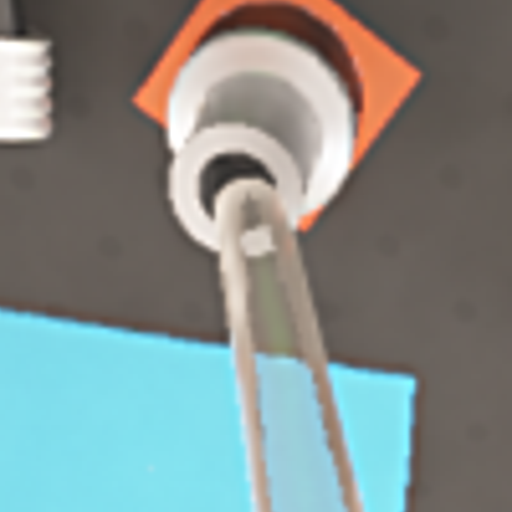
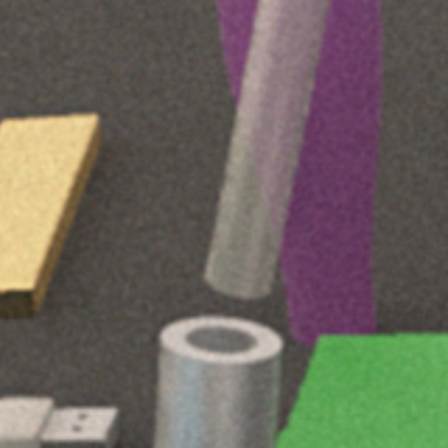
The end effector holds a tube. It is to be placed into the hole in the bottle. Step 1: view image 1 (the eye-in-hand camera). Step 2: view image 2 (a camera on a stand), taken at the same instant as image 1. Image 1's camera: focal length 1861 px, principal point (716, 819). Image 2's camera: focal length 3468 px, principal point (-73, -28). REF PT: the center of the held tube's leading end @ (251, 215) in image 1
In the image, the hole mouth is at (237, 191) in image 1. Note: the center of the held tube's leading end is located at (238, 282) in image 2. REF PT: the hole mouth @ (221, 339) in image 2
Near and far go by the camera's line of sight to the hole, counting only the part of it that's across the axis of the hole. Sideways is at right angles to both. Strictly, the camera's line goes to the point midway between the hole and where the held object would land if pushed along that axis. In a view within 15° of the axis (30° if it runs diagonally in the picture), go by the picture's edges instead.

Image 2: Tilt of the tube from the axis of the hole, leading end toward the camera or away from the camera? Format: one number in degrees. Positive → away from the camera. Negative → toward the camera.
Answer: +5
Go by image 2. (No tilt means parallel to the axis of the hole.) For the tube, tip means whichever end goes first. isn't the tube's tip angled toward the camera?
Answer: no
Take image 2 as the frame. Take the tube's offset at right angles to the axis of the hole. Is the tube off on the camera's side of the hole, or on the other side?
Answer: the camera's side
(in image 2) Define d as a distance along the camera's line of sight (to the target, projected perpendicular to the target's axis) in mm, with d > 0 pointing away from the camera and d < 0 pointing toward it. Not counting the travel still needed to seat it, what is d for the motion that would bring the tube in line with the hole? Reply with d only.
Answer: 2.0
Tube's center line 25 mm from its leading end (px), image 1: (262, 272)
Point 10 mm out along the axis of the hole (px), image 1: (229, 212)
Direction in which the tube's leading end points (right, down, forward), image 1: [-0.25, -0.53, 0.81]
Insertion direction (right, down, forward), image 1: [-0.11, -0.55, 0.83]
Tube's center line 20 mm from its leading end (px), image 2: (263, 157)
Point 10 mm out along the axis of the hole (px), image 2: (225, 275)
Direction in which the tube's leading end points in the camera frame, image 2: [-0.14, 0.92, 0.36]
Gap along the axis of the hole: 9.8 mm
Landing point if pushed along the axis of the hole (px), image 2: (234, 346)
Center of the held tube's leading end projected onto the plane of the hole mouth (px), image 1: (258, 195)
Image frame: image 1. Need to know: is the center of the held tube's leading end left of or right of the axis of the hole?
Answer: Right
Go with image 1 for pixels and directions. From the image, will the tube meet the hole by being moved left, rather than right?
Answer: Yes
